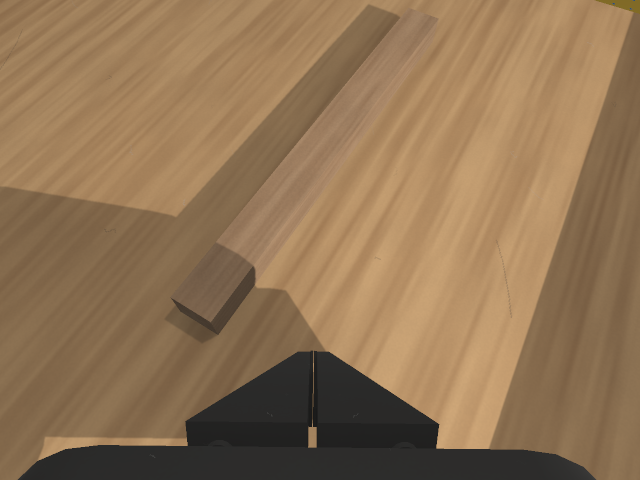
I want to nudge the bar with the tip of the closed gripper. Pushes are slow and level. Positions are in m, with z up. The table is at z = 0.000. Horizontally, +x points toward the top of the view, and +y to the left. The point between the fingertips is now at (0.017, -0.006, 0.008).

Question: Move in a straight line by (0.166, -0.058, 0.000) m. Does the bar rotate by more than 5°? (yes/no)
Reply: no
